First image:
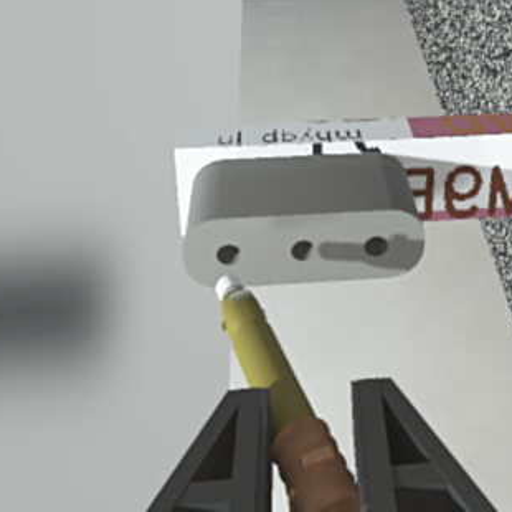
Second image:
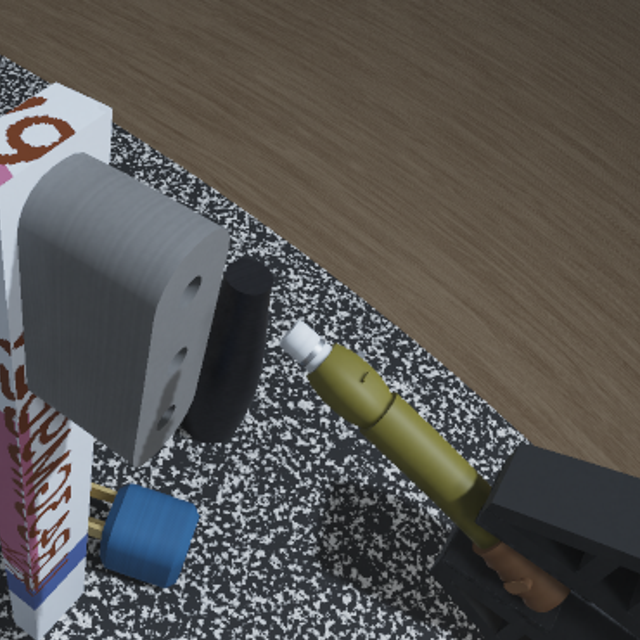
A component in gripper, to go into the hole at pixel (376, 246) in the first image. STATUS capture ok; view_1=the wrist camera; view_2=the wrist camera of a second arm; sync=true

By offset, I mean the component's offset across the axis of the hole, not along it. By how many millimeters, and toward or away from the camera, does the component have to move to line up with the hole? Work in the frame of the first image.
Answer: 5.1 mm away from the camera.
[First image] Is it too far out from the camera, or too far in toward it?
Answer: Too far in toward the camera, 5.1 mm.
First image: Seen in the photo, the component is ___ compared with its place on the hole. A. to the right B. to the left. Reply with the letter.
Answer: B
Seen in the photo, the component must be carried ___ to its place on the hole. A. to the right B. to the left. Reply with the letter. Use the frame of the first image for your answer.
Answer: A
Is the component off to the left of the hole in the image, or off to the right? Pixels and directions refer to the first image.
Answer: It's off to the left.
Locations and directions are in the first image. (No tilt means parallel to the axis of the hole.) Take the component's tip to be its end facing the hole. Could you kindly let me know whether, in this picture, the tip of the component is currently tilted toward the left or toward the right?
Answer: The tip is tilted toward the left.
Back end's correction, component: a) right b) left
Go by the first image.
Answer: b
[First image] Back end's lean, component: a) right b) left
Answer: a
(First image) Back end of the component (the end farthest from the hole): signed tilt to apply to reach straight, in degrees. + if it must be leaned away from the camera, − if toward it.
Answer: 3°
